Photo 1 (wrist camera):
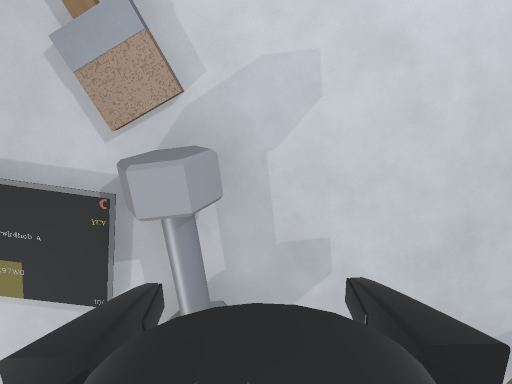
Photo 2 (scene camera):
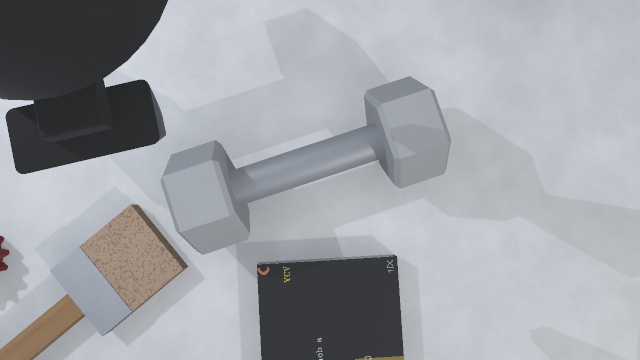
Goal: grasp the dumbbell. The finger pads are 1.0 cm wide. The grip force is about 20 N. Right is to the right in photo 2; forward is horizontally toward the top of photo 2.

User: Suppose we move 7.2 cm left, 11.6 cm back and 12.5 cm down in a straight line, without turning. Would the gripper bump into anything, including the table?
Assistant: No
